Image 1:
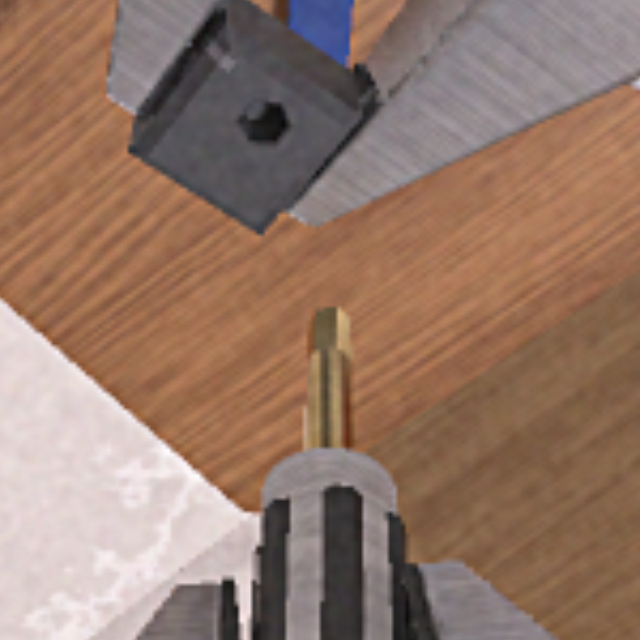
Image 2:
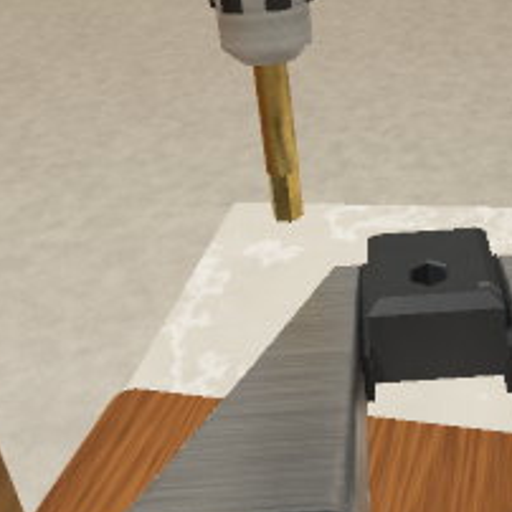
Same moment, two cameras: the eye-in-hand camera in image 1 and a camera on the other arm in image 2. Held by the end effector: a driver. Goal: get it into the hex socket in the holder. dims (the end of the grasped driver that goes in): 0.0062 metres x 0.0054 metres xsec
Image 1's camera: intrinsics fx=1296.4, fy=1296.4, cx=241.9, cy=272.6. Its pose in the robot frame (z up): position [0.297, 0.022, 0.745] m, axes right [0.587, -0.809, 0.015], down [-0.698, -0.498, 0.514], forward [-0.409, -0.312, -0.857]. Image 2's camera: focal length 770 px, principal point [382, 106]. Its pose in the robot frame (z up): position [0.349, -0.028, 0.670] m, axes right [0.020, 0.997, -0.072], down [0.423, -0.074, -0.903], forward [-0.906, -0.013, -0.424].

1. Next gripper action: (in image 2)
Swing the driver's rear end 5 degrees toward the viewer, pivoting on its tip. Twist it 20 degrees clockwise, as seen from its rear end. Move the driver 24.3 mm to the right and 20.7 mm toward the viewer. Then slide it straight in.
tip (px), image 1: [329, 320]
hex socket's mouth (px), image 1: [263, 124]
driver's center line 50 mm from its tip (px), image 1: [329, 594]
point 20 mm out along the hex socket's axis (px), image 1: [266, 196]
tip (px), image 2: [288, 216]
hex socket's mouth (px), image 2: [428, 272]
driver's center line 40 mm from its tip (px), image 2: [263, 13]
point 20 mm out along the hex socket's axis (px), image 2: [422, 169]
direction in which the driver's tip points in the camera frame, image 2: [0.07, 0.94, 0.32]
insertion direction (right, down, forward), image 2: [0.07, 0.91, 0.40]
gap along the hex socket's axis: 1.4 mm
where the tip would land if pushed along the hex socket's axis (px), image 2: [289, 223]
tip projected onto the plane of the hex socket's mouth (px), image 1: [328, 315]

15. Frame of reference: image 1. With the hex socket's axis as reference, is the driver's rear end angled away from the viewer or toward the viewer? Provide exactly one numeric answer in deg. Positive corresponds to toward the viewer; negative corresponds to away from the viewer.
-4

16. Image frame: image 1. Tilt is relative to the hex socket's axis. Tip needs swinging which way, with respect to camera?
Away from the camera.
